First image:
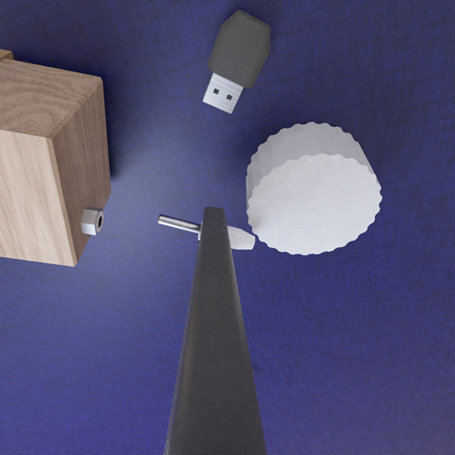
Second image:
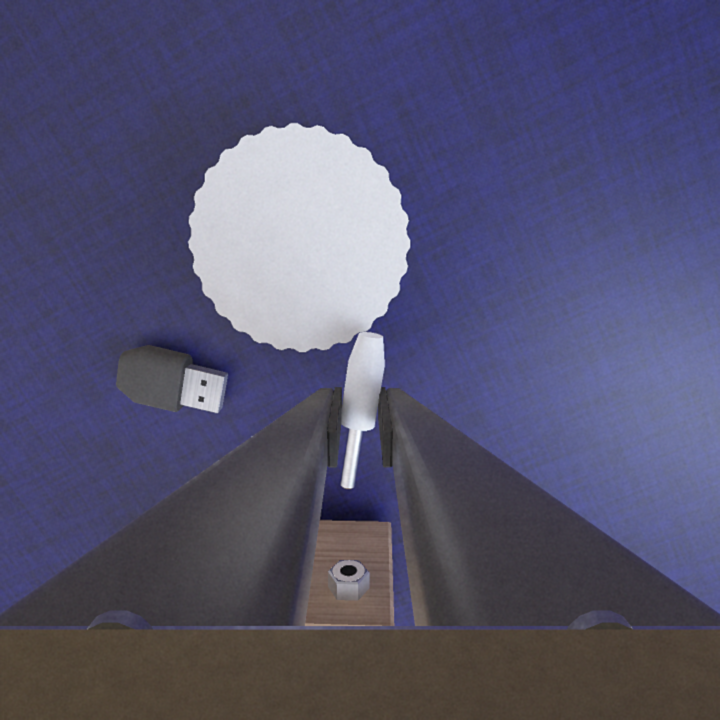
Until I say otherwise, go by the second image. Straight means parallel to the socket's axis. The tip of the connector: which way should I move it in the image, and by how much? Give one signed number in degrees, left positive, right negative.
-8°
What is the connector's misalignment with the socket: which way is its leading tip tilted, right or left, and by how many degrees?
Left, 8 degrees
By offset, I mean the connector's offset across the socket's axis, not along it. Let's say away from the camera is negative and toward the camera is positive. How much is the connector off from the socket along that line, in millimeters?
-6.2 mm
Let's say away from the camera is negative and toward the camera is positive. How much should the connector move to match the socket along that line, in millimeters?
+6.2 mm
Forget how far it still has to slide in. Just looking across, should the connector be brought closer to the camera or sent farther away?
closer
